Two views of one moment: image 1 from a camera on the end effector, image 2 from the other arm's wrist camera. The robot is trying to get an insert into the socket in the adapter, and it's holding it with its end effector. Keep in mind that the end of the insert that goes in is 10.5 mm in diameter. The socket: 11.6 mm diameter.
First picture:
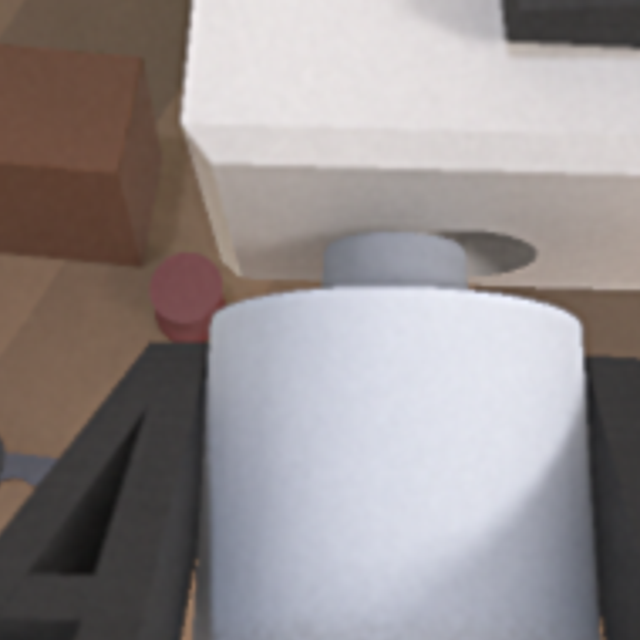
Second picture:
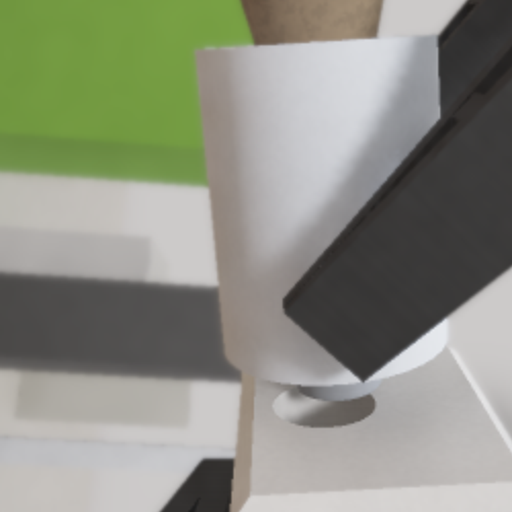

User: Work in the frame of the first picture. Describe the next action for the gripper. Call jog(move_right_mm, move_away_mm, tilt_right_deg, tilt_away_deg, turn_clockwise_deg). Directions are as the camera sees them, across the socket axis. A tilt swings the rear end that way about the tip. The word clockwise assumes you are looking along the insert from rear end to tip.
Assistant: jog(4.7, 2.2, -1, -3, 0)
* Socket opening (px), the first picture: x=458, y=254
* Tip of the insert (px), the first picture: x=394, y=250
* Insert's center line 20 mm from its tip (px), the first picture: x=394, y=553
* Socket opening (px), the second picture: x=324, y=403
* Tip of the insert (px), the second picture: x=338, y=382
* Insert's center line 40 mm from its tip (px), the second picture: x=315, y=35
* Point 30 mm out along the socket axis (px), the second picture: x=320, y=136
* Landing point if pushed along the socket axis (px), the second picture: x=338, y=385
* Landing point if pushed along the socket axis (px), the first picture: x=394, y=244

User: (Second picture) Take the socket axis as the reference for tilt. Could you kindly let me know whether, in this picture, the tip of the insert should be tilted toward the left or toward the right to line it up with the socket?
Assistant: The tip should be tilted toward the left.

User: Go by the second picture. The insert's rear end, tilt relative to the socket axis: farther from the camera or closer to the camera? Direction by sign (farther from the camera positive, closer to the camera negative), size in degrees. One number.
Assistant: -1

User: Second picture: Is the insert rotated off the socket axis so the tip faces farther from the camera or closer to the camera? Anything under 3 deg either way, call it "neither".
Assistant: neither
